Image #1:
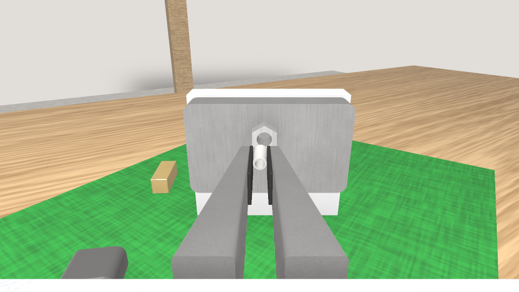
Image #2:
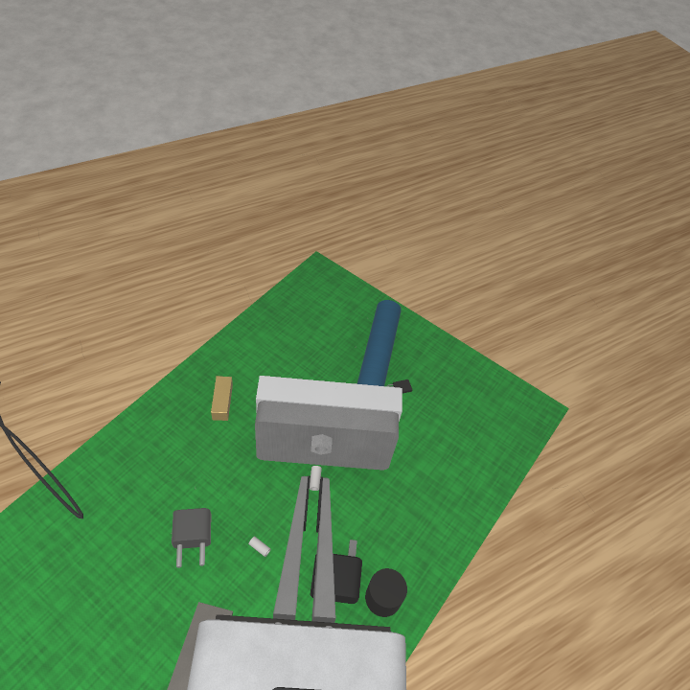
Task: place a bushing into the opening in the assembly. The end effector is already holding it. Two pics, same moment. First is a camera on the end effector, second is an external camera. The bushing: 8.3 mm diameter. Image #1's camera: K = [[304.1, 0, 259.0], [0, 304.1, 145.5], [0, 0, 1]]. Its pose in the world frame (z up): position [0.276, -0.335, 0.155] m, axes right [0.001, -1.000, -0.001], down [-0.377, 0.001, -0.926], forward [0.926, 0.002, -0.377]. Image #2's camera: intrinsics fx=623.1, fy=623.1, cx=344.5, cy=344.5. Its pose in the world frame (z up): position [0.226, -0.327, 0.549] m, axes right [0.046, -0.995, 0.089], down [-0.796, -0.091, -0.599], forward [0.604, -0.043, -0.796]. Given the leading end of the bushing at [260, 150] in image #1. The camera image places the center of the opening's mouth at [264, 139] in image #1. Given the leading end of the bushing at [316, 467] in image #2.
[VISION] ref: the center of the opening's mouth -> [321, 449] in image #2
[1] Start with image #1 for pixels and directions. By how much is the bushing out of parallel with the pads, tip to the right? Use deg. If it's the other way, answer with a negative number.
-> 2
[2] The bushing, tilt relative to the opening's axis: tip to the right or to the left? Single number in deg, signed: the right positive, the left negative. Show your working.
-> Tip at [260, 150]
10 mm back along its center line: [260, 157]
If it were straight, that would be at [260, 157]
The difference has a component of 0.5 px to the left
At about 1.66 px/mm, that's 0.5 / 1.66 = 0.3 mm
Its tail end leans asin(0.3 / 10) = 2° that way, so its tip points to the right
=> 2
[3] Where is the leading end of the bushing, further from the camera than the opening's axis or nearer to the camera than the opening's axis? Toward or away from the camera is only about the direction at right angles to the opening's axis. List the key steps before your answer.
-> Image #1: tip at [260, 150], opening at [264, 139]
Image #2: tip at [316, 467], opening at [321, 449]
Let g be the gap along the axis, d the offset away from image #1's camera, and s the offset to the right in image #1
s ≈ -2.5 mm
In image #1 it looks 7.0 mm out along the axis: 0.36 g + 0.93 d + 0.02 s = 7.0
In image #2 it looks 15.1 mm out along the axis: 0.89 g + 0.46 d = 15.1
Solving: g = 16.3 mm, d = 1.3 mm
=> further
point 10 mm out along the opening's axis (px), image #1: [264, 145]
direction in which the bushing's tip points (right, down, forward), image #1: [0.03, -0.41, 0.91]
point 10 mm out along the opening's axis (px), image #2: [320, 460]
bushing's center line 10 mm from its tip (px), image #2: [315, 479]
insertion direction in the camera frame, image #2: [0.05, -0.80, 0.60]
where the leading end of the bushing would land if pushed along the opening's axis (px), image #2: [318, 449]
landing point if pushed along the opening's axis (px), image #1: [260, 141]
